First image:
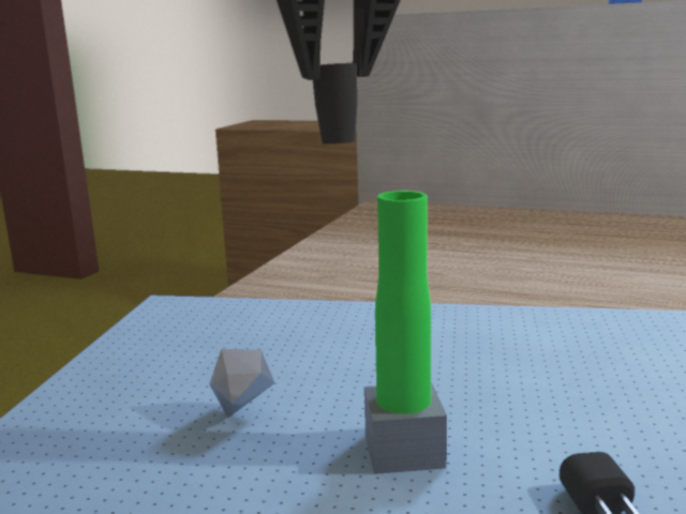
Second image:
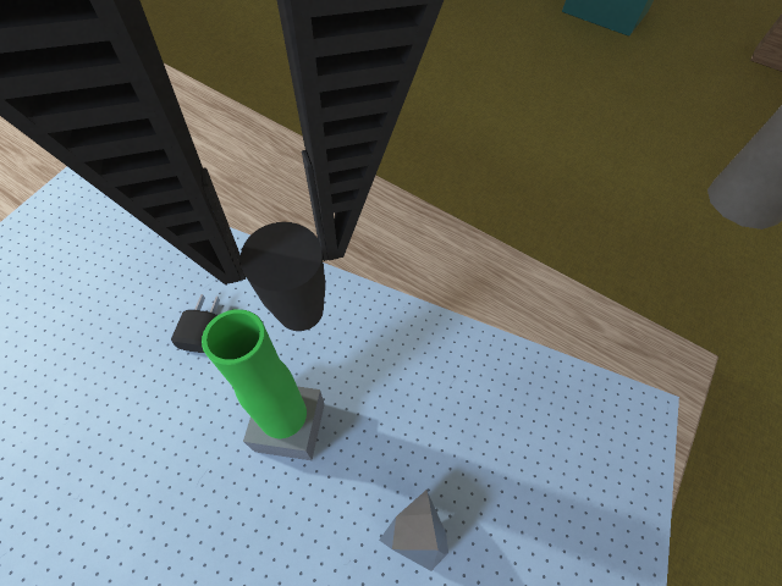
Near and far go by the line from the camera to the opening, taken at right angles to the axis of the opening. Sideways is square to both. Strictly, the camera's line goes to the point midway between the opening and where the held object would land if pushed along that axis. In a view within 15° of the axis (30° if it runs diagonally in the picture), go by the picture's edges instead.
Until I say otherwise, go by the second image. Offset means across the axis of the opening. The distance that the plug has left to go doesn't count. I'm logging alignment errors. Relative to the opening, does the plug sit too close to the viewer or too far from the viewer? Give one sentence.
It sits too close to the viewer.
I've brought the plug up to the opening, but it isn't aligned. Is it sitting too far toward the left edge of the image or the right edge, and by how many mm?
The right edge, 27.1 mm
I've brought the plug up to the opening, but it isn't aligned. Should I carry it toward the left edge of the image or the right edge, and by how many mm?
The left edge, 27.1 mm
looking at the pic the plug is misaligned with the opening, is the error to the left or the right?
to the right
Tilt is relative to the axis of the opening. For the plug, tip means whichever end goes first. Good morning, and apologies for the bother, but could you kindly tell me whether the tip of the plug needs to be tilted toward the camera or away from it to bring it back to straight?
Toward
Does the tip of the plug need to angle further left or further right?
Further left
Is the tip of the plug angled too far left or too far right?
Too far right
